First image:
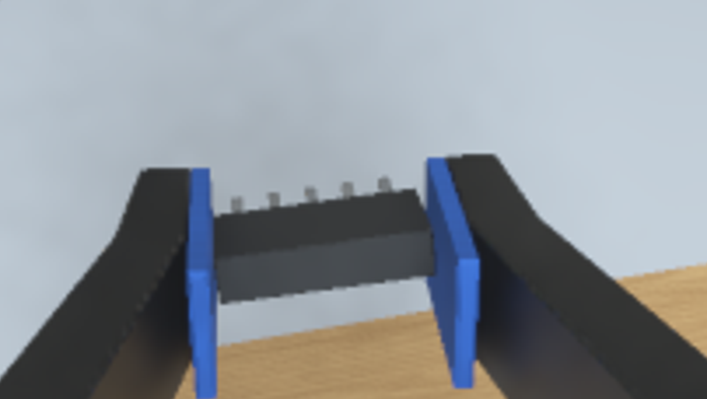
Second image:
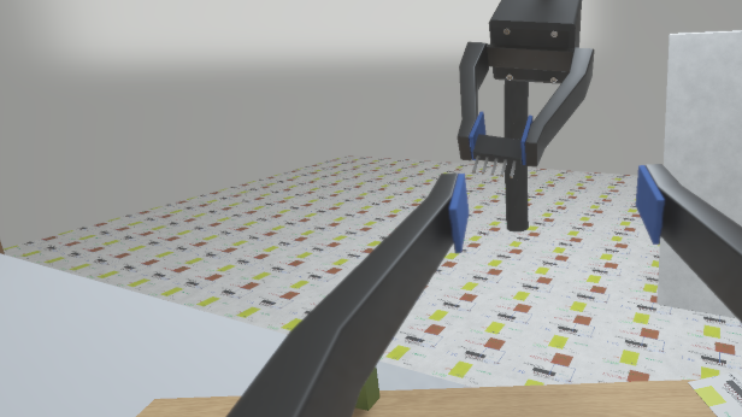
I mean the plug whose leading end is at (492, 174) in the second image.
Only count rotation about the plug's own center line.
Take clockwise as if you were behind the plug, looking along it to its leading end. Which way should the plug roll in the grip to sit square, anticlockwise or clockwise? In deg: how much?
Clockwise, 5°
